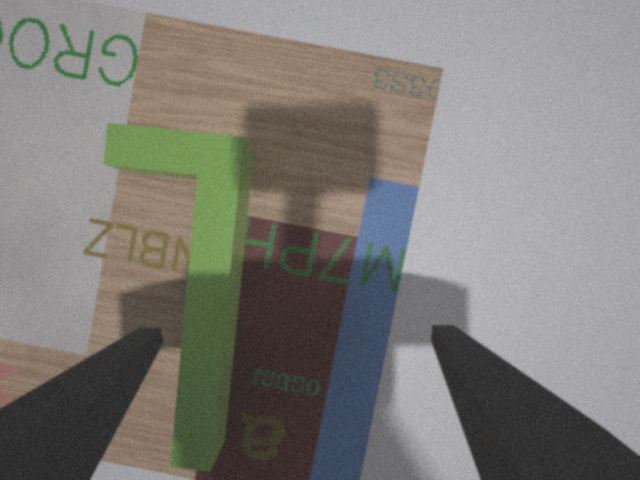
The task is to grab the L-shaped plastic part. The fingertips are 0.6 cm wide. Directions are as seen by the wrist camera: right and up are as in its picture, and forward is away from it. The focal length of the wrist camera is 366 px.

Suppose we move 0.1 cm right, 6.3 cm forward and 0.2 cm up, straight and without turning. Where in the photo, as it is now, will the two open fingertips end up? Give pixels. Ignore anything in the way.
(220, 296) and (394, 295)

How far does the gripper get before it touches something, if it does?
About 3.0 cm

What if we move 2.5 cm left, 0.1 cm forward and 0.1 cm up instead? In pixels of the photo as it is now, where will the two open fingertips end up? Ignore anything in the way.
(83, 331) and (349, 329)

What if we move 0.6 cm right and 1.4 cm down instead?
(181, 378) and (451, 376)
